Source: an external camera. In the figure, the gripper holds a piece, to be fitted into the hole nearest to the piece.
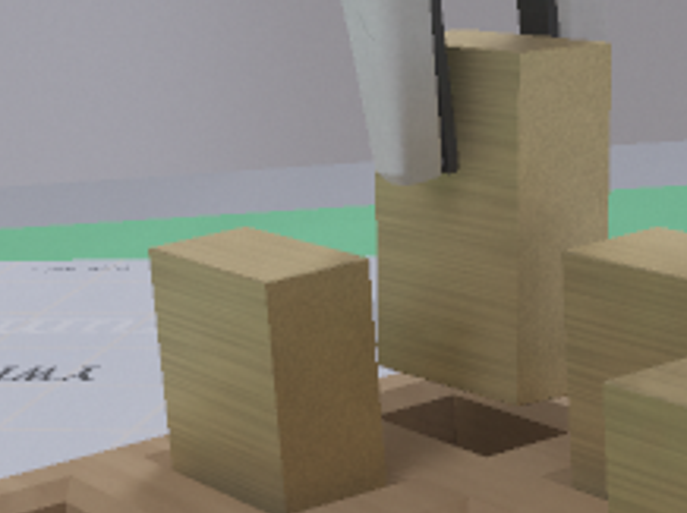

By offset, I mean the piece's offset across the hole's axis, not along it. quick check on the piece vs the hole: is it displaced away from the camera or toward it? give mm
toward the camera, 3.7 mm
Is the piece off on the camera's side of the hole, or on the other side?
the camera's side
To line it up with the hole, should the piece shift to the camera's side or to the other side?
the other side
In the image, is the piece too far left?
No
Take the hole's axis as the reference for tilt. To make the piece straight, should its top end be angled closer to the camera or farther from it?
It should be angled closer to the camera.
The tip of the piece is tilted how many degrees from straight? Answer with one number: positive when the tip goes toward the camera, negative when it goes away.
+2°
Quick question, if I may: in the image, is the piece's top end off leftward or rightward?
It is off 3° rightward.
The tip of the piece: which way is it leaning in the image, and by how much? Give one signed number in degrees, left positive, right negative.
3°
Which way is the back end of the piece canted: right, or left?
It's canted right.
